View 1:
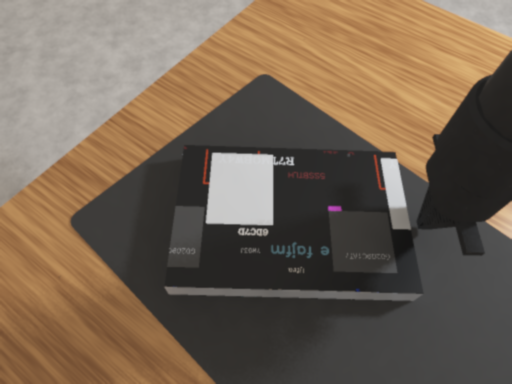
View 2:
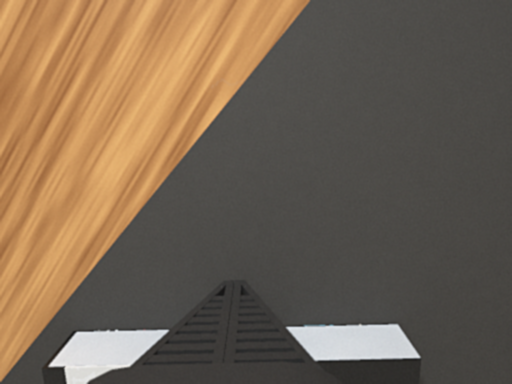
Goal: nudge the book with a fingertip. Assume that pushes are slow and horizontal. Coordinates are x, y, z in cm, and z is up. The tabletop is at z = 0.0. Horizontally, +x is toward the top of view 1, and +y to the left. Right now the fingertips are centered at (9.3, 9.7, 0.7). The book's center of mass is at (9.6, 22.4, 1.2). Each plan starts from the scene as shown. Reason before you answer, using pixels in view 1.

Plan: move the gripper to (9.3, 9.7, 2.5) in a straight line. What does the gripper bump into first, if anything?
Path of the gripper's tip: (423, 225) to (430, 216)
Height above the table: 0.7 cm to 2.5 cm
Nothing is in the way.
Answer: Nothing

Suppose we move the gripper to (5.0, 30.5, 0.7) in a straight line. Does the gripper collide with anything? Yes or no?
Path of the gripper's tip: (423, 225) to (200, 266)
Height above the table: 0.7 cm to 0.7 cm
After 1.5 cm, a finger hits the book at (409, 222).
Answer: Yes

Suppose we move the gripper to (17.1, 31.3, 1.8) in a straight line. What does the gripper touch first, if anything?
Path of the gripper's tip: (423, 225) to (200, 147)
Height above the table: 0.7 cm to 1.8 cm
After 1.5 cm, a finger hits the book at (408, 214).
Answer: The book
